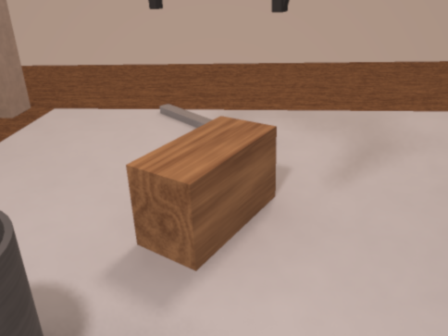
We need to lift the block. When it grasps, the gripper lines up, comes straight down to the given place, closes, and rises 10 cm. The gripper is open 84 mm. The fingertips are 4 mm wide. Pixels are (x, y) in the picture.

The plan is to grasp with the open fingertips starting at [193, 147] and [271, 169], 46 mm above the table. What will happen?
It's held firmly, and lifts cleanly.
